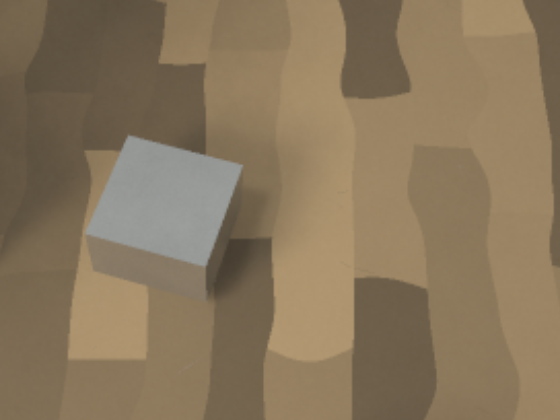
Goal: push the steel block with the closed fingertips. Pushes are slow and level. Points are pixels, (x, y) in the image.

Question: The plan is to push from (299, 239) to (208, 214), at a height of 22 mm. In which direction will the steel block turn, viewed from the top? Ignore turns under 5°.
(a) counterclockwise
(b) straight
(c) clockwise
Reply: b
